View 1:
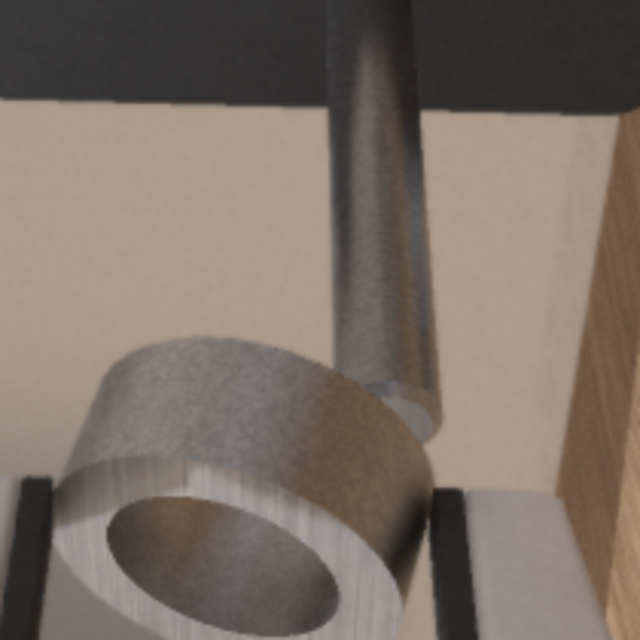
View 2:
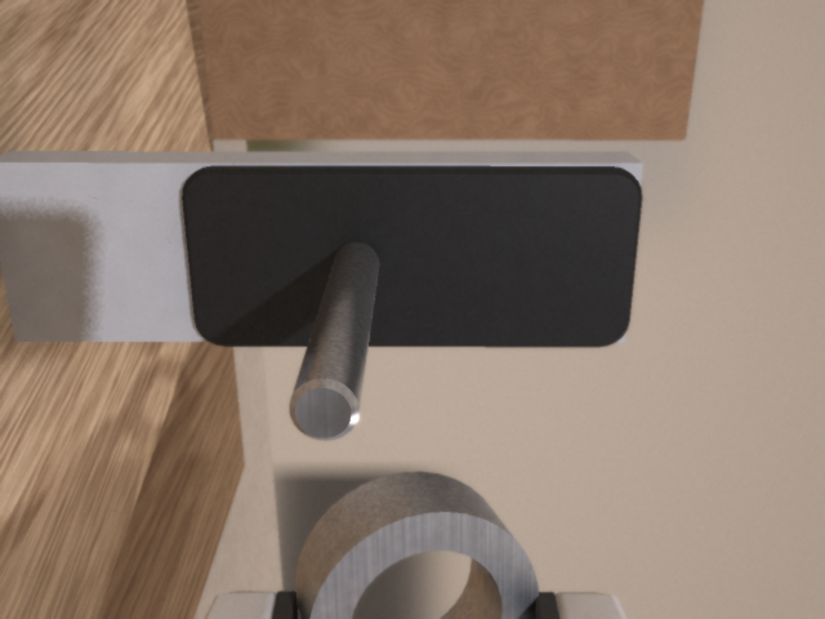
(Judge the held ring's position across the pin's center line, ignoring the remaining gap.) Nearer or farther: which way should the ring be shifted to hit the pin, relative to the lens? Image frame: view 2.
Nearer
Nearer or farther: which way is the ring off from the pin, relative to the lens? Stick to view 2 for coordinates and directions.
Farther
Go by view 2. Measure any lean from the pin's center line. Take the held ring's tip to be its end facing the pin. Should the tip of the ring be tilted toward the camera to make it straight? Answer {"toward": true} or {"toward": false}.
{"toward": true}
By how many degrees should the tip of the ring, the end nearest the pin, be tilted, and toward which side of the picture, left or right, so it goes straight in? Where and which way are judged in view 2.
14.5° to the right
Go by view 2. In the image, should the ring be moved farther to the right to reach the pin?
No
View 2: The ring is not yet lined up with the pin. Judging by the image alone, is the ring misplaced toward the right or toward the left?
Toward the right
